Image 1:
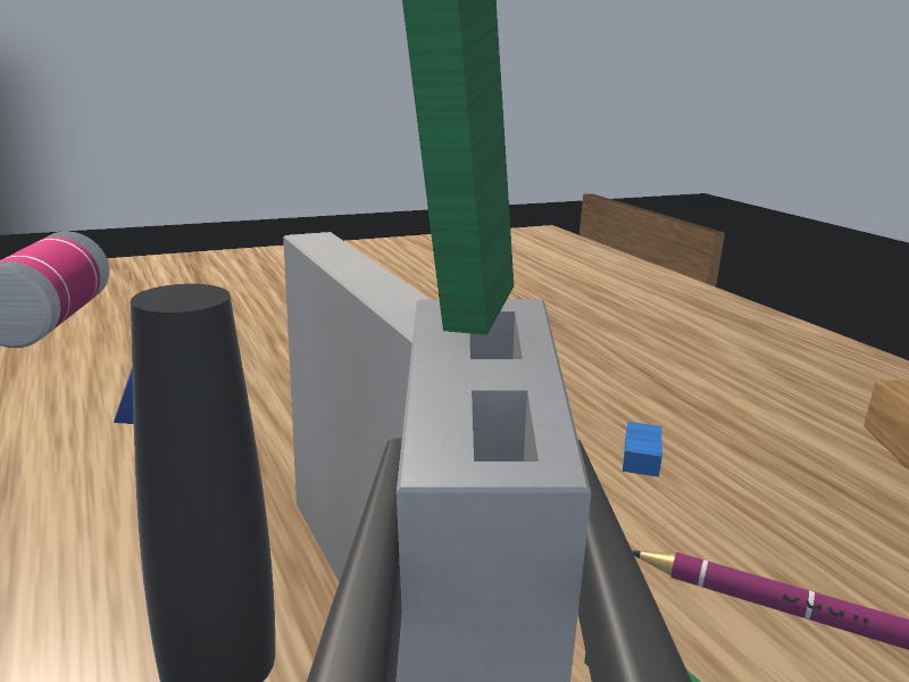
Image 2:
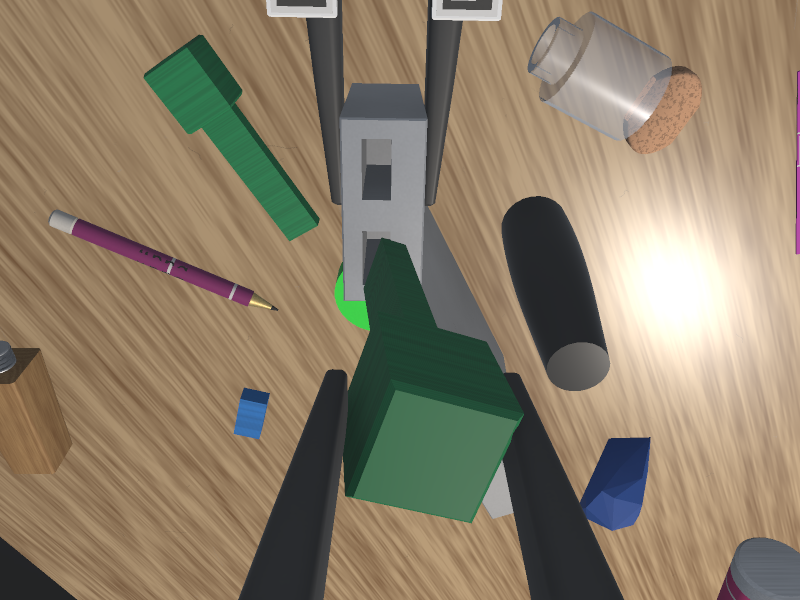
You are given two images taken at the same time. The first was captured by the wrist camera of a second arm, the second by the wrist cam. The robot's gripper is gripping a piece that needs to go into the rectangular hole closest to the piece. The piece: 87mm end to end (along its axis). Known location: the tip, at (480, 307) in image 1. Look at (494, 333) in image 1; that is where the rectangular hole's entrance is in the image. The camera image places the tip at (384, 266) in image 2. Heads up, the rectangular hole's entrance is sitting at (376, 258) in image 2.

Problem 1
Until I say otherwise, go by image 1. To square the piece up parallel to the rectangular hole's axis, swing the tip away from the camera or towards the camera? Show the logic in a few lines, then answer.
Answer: Tip at (480, 307)
30 mm back along its center line: (462, 114)
If it were straight, that would be at (483, 109)
The difference has a component of 3.1 px towards the camera
At about 1.5 px/mm, that's 3.1 / 1.5 = 2.1 mm
Its rear end leans asin(2.1 / 30) = 4° that way, so its tip points away from the camera
Answer: Towards

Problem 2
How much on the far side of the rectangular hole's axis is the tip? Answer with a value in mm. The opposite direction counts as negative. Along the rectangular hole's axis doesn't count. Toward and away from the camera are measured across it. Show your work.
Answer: Image 1: tip at (480, 307), rectangular hole at (494, 333)
Image 2: tip at (384, 266), rectangular hole at (376, 258)
Let g be the gap along the axis, d the offset away from image 1's camera, and s the offset to the right in image 1
s ≈ -2.3 mm
In image 1 it looks 4.0 mm out along the axis: 0.89 g + 0.46 d = 4.0
In image 2 it looks 2.0 mm out along the axis: 0.38 g + 0.92 d = 2.0
Solving: g = 4.3 mm, d = 0.4 mm
Answer: 0.4

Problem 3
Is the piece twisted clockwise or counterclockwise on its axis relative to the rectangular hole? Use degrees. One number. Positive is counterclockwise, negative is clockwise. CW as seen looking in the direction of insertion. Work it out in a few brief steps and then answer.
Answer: Across its tip, its midline runs from (459, 306) to (501, 309)
Matched to the rectangular hole, that would run from (458, 309) to (502, 305)
So it's rolled about 19° clockwise
Answer: -19

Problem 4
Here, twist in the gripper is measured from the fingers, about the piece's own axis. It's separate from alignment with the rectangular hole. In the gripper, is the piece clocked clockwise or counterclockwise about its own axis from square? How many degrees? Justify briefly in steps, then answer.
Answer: Across its tip, its midline runs from (459, 306) to (501, 309)
Square in the fingers, that would run from (458, 309) to (502, 305)
So it's rolled about 19° clockwise
Answer: Clockwise, 19°

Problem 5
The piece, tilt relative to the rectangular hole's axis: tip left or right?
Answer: Right

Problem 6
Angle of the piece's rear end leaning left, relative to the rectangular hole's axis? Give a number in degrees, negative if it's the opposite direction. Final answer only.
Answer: 5
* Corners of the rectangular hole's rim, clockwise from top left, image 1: (468, 311), (514, 311), (522, 359), (470, 359)
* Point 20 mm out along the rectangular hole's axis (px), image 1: (497, 212)
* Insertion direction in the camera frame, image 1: [0.00, 0.88, 0.48]
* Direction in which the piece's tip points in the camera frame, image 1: [0.10, 0.84, 0.53]
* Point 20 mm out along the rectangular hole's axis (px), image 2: (374, 289)
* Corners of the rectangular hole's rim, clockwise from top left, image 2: (362, 231), (390, 231), (390, 285), (362, 285)
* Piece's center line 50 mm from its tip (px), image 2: (405, 349)
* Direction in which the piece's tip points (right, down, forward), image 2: [-0.11, -0.39, 0.92]
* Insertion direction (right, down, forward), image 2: [-0.01, -0.45, 0.90]
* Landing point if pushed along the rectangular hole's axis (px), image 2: (384, 260)
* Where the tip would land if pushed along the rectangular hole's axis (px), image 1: (479, 332)
